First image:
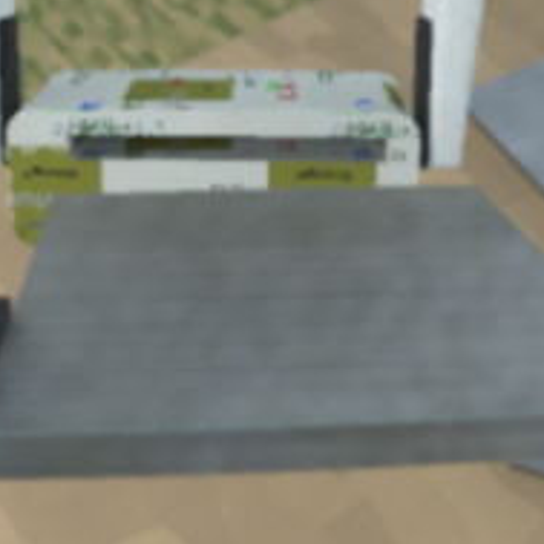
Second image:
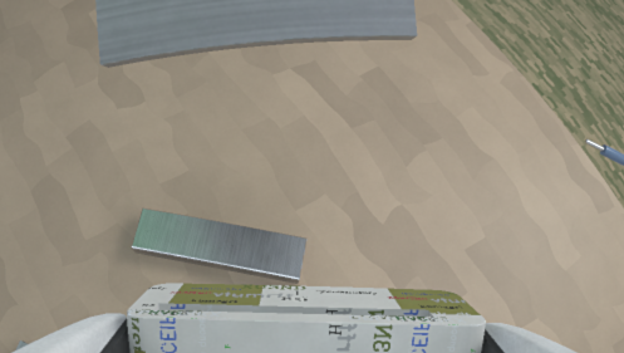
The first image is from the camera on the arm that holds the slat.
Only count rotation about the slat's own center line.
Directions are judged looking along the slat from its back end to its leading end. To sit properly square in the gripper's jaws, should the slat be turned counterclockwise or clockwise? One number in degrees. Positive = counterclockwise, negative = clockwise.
-1
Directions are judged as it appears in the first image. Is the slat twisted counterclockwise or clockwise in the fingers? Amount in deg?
Counterclockwise, 1°
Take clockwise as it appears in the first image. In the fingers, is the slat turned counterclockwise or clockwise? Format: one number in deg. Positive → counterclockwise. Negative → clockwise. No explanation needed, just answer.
1
